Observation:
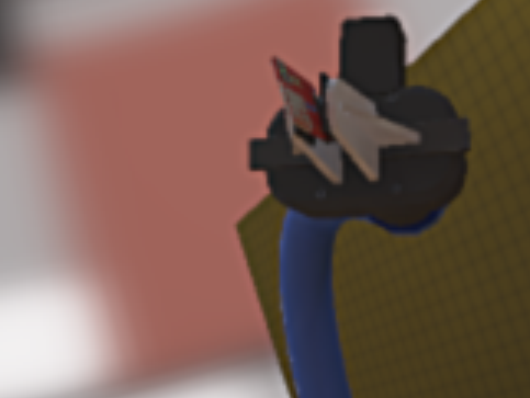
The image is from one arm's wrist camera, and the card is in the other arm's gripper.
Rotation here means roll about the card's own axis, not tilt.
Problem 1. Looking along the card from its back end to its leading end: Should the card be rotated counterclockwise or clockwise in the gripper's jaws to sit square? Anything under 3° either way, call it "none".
Counterclockwise
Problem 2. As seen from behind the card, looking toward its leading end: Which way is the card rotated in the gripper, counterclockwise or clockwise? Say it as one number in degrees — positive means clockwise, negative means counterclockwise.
17.3
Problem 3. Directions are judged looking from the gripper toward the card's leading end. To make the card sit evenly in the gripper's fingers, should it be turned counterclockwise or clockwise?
Counterclockwise
